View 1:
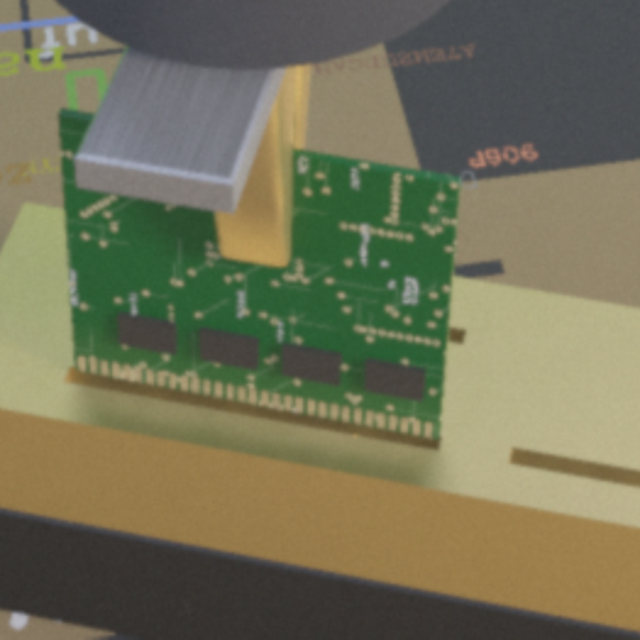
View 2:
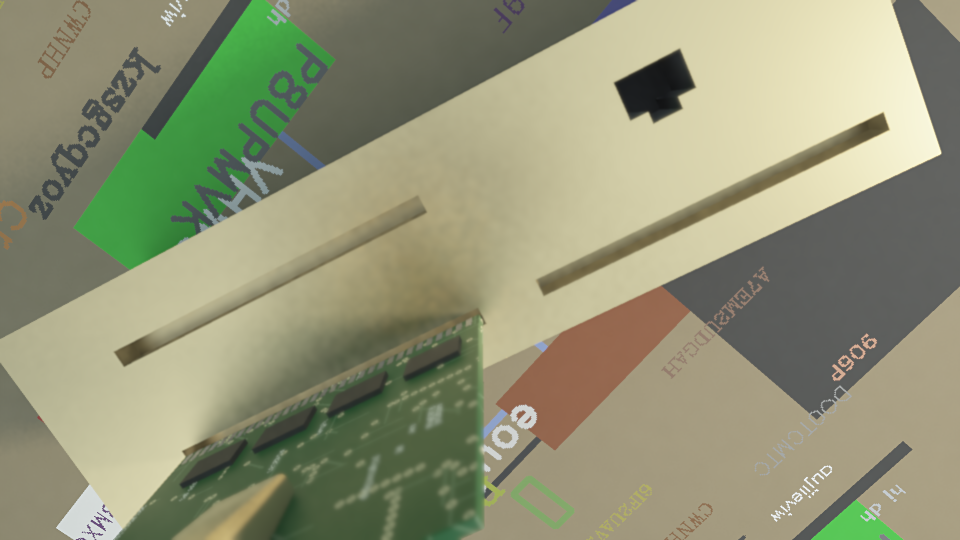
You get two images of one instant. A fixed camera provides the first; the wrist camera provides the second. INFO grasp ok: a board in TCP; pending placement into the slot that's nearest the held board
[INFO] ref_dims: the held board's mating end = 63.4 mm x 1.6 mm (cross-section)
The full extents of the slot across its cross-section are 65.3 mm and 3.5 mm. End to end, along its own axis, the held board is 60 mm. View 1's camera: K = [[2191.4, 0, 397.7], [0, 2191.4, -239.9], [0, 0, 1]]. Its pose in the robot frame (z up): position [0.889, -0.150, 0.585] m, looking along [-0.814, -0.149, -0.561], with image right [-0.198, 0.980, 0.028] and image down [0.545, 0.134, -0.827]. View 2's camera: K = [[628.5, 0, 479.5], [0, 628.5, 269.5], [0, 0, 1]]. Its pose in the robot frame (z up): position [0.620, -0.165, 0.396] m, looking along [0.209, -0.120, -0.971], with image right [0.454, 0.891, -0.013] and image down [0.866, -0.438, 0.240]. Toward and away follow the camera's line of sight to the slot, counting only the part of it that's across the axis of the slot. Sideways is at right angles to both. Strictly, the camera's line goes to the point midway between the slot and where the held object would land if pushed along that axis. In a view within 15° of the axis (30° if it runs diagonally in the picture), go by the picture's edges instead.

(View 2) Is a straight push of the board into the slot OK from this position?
No. Move the board 1 mm to the far side. Then slide it straight in.
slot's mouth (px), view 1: (251, 407)
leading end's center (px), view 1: (255, 401)
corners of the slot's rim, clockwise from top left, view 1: (70, 366), (442, 434), (439, 450), (63, 381)
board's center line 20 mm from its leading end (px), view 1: (256, 320)
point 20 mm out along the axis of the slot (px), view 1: (250, 327)
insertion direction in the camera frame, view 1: [-0.03, 0.83, 0.56]
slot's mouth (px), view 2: (329, 389)
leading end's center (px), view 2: (330, 390)
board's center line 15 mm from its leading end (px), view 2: (309, 428)
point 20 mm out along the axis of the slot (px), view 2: (298, 442)
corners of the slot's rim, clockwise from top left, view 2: (181, 450), (477, 307), (486, 323), (191, 465)
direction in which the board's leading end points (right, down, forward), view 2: [0.00, -0.24, 0.97]
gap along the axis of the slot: 2 mm
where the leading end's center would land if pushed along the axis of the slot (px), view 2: (332, 386)
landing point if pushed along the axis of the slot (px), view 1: (256, 407)
